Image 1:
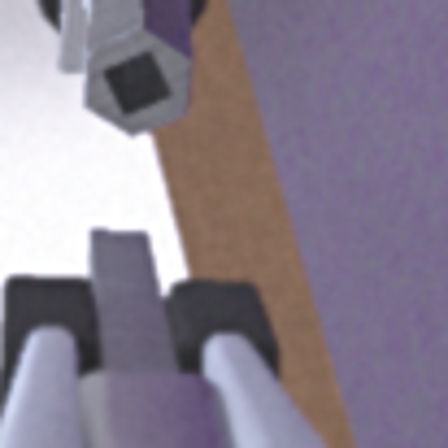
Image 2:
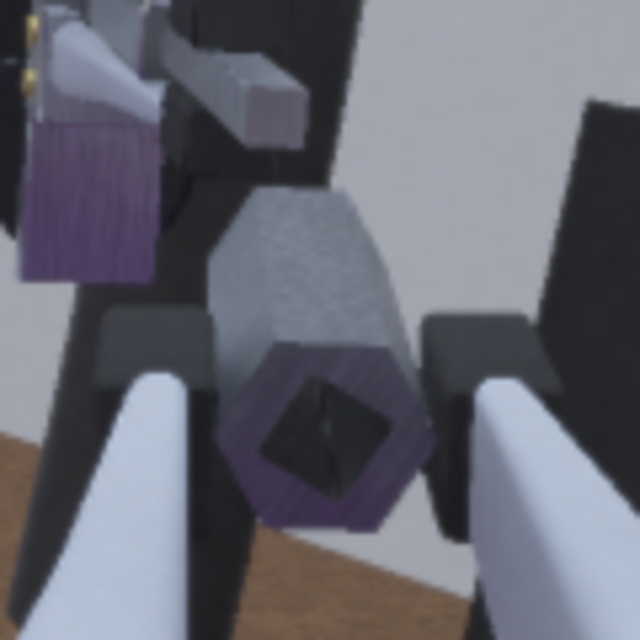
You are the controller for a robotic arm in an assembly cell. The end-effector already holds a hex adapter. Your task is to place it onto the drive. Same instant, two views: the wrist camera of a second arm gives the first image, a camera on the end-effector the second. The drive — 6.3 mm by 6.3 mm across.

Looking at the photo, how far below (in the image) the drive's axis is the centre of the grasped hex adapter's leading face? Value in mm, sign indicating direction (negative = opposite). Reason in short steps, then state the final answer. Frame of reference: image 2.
Leading end at (297,263), drive at (276,117)
Gap along the axis ≈ 47.6 mm
Pushed straight on, it lands at (193,151)
Its miss has a component of 31.1 px down in the image
Scale that way ≈ 9.5 px/mm
Offset = 31.1 / 9.5 = 3.3 mm
So: 3.3
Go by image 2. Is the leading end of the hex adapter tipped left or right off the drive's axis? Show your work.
Leading end at (297,263)
30 mm back along its center line: (316,377)
If it were straight, that would be at (391,364)
The difference has a component of 73.2 px left
At about 13.59 px/mm, that's 73.2 / 13.59 = 5.4 mm
Its back end leans asin(5.4 / 30) = 10° that way, so its leading end points right
So: right
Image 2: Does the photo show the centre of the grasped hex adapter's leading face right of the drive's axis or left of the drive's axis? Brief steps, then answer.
Leading end at (297,263), drive at (276,117)
Gap along the axis ≈ 47.6 mm
Pushed straight on, it lands at (193,151)
Its miss has a component of 82.8 px left
Scale that way ≈ 9.5 px/mm
Offset = 82.8 / 9.5 = 8.7 mm
So: left
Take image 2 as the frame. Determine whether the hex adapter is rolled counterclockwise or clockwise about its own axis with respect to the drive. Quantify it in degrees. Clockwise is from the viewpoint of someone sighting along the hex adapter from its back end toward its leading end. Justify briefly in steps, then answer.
Across its leading end, its midline runs from (231,222) to (362,303)
Matched to the drive, that would run from (219,257) to (374,268)
So it's rolled about 28° clockwise
So: clockwise, 28 deg
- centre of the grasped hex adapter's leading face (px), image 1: (137,83)
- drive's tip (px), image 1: (117,258)
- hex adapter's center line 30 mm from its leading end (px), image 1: (137,3)
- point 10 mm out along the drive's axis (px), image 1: (113,231)
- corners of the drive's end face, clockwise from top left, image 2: (248,85), (308,88), (303,148), (244,146)
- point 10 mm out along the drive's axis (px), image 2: (298,135)
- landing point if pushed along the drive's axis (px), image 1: (161,177)
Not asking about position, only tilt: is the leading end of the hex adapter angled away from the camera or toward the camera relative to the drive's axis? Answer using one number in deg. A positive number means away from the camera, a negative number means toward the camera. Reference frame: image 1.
9
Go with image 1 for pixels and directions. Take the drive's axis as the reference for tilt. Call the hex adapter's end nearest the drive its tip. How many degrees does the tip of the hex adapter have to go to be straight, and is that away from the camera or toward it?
9°, toward the camera
